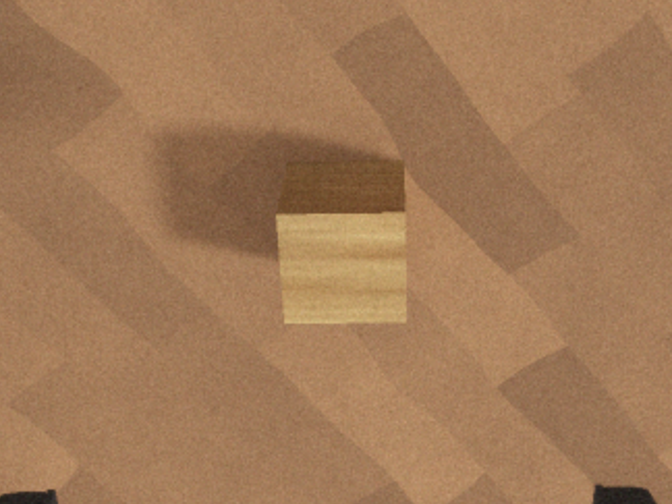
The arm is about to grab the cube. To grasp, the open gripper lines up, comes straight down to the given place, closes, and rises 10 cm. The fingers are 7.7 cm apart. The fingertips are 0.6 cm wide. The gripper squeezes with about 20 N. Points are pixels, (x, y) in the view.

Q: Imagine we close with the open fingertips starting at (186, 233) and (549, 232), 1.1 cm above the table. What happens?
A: It's held firmly, and lifts cleanly.
